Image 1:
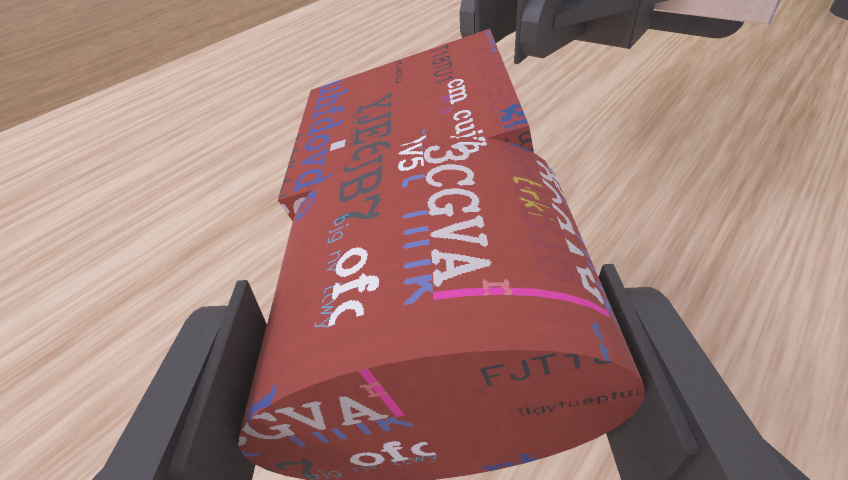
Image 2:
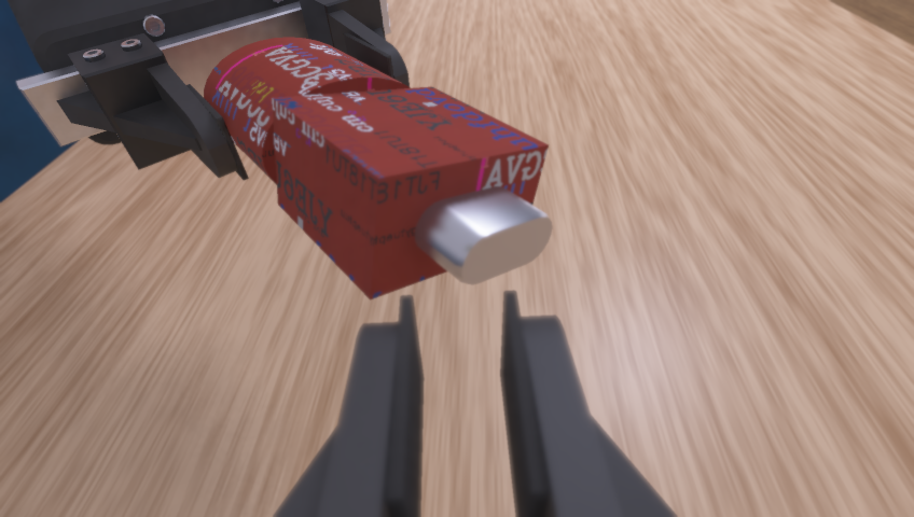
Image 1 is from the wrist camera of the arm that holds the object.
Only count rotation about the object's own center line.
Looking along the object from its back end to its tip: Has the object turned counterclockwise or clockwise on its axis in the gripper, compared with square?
counterclockwise
